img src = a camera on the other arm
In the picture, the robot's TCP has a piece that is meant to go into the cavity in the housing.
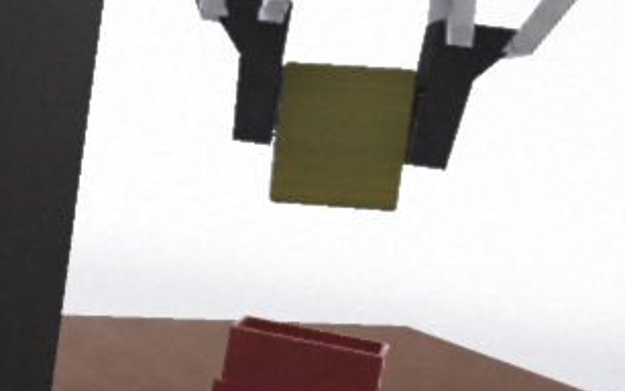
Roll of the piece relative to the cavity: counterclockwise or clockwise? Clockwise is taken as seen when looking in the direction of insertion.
counterclockwise

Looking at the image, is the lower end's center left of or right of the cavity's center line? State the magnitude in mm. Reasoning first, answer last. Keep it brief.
Lower end at (330, 206), cavity at (310, 334)
Gap along the axis ≈ 35.8 mm
Pushed straight in, it lands at (305, 329)
Its miss has a component of 5.8 px left
Scale that way ≈ 3.57 px/mm
Offset = 5.8 / 3.57 = 1.6 mm
Answer: left, 1.6 mm

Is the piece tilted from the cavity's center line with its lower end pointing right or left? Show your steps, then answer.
Lower end at (330, 206)
30 mm back along its center line: (343, 96)
If it were straight, that would be at (351, 96)
The difference has a component of 8.3 px left
At about 3.74 px/mm, that's 8.3 / 3.74 = 2.2 mm
Its top leans asin(2.2 / 30) = 4° that way, so its lower end points right
Answer: right

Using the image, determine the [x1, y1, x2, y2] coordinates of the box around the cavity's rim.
[235, 316, 383, 355]

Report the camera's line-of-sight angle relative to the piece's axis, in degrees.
88°

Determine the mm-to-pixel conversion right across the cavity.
3.6
